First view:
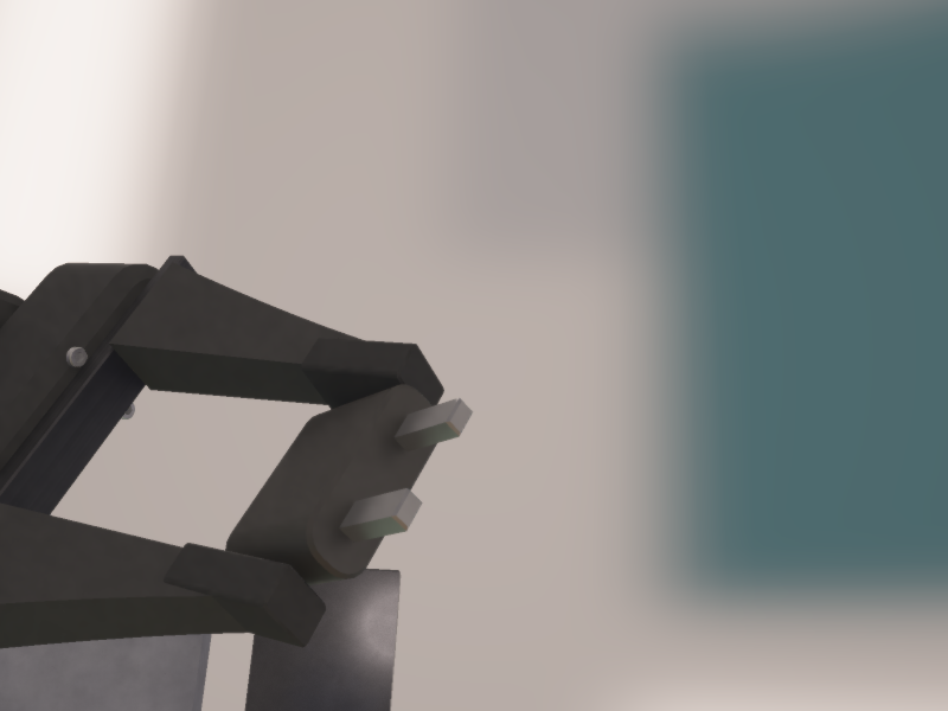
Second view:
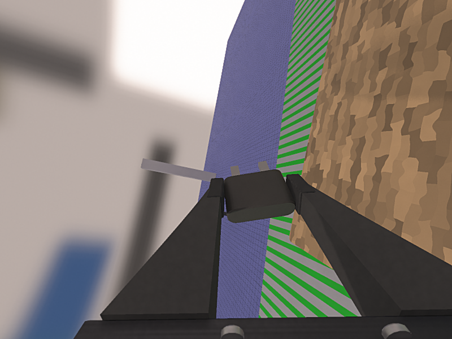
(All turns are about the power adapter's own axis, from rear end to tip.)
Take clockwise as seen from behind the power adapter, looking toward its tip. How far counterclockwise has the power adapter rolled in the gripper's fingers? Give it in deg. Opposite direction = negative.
4.3
